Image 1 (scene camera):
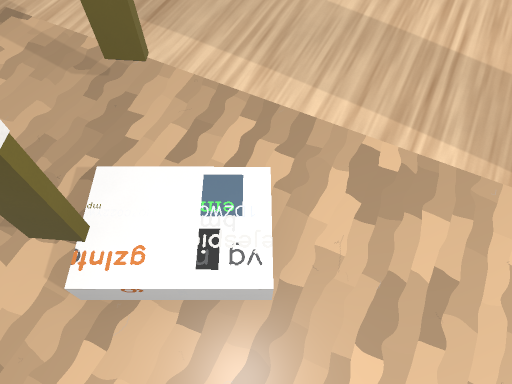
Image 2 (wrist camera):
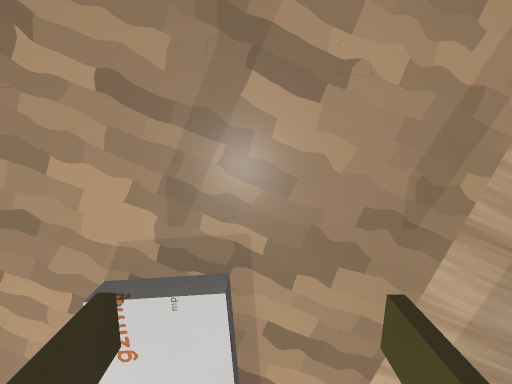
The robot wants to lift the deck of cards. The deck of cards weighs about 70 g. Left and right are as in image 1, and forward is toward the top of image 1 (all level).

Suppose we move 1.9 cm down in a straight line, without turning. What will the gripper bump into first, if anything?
The deck of cards
